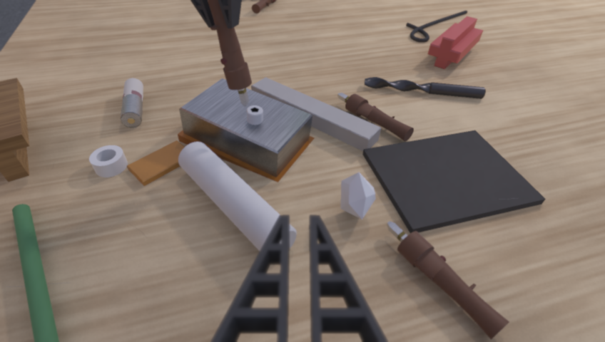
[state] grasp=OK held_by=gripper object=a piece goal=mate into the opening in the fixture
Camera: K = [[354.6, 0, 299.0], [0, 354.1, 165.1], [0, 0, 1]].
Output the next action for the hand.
Swing the piece's rear end 12° to the right and 9° nearer to the camera, pivoting on its tip. Turn it 10° anticlockwise, as seen from its rear end. Move the piece 5.7 mm to the right and 3.6 mm further from the camera. Then slide it straight in.

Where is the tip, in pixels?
(245, 105)

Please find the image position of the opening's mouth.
(254, 109)

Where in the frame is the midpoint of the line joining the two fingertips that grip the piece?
(223, 26)

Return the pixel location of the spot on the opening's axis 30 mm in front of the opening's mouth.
(254, 68)

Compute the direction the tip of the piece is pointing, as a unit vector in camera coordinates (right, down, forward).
[0.14, 0.78, 0.62]

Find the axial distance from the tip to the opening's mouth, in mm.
5.9

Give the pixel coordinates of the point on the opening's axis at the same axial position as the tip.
(254, 102)

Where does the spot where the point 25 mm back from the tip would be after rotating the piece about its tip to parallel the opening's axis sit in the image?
(244, 69)

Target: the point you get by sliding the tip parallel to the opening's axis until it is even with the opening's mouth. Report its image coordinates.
(245, 113)
